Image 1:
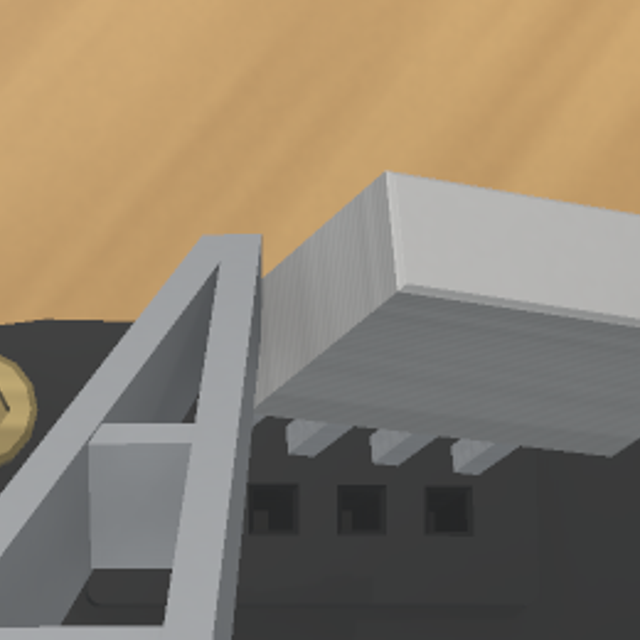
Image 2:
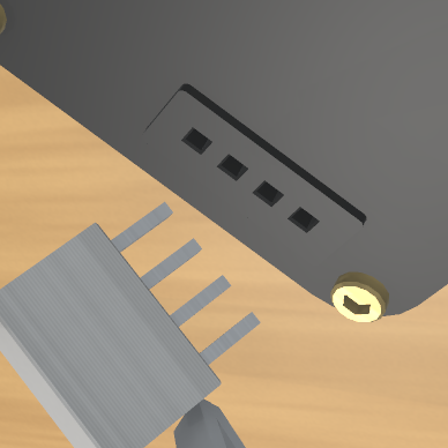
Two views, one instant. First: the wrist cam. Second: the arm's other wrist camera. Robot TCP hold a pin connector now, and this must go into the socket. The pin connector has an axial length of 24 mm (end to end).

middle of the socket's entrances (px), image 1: (318, 509)
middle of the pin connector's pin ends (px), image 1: (342, 446)
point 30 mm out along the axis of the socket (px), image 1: (432, 424)
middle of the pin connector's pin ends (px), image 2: (210, 263)
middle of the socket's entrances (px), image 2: (250, 180)
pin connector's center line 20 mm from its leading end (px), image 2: (72, 368)
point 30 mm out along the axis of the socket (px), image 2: (144, 371)
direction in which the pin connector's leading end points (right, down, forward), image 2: [0.74, -0.52, 0.44]
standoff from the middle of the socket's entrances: 12.2 mm
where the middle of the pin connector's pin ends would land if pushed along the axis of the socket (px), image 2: (249, 192)
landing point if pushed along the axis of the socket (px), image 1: (302, 479)

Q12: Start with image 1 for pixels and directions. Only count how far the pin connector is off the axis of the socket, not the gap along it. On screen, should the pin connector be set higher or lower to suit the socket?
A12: lower

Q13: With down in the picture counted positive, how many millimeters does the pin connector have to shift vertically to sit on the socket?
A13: 1.7 mm

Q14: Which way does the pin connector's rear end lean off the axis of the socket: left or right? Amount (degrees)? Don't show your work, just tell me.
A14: right, 18 degrees

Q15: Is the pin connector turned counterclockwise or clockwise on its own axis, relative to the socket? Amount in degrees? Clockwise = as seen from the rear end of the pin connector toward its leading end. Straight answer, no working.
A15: 0 degrees

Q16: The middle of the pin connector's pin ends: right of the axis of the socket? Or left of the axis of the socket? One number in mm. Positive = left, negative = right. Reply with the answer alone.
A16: 1.0

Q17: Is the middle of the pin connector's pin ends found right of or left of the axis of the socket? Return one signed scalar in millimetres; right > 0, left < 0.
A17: -1.0

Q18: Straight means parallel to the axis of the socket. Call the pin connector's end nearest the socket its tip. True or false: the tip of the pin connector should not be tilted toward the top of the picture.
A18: False

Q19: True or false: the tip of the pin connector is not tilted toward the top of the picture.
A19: True
